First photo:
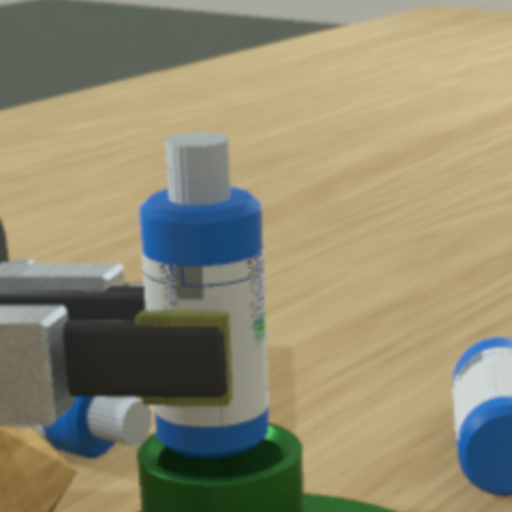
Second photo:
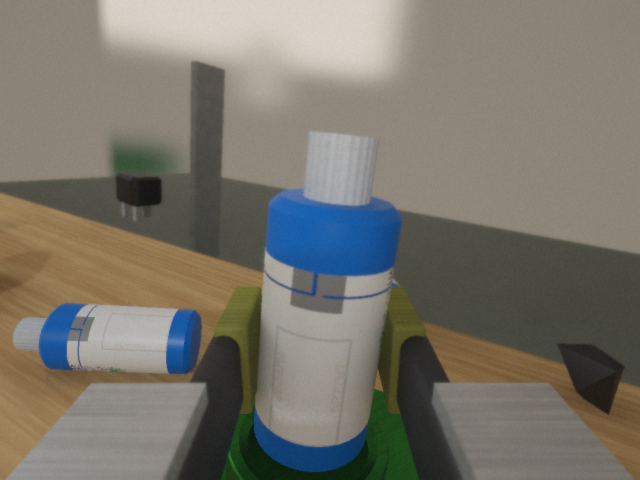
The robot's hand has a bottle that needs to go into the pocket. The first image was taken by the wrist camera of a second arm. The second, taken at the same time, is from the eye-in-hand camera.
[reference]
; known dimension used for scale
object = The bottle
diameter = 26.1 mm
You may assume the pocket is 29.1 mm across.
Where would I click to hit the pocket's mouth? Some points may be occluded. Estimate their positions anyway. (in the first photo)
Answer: (220, 448)
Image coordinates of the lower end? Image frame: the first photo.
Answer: (213, 438)
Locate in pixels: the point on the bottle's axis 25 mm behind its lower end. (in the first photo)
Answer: (207, 333)
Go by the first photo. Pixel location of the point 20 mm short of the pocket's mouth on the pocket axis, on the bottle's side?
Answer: (215, 366)
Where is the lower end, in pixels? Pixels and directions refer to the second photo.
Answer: (309, 430)
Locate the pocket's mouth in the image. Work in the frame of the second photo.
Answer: (309, 433)
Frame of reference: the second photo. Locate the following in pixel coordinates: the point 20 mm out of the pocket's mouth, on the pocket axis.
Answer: (317, 361)
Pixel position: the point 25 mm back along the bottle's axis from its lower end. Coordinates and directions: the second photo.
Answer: (320, 335)
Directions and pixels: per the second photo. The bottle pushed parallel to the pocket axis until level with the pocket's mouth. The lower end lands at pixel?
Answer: (308, 438)
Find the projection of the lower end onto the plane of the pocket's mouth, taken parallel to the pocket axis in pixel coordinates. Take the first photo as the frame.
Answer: (213, 447)
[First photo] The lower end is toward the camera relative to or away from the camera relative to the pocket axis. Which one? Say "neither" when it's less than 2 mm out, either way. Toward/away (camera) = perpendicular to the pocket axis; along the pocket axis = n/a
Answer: neither
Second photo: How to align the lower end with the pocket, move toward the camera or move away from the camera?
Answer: Away
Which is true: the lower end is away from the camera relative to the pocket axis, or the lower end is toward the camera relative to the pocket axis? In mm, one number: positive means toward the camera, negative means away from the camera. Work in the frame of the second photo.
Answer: 1.5
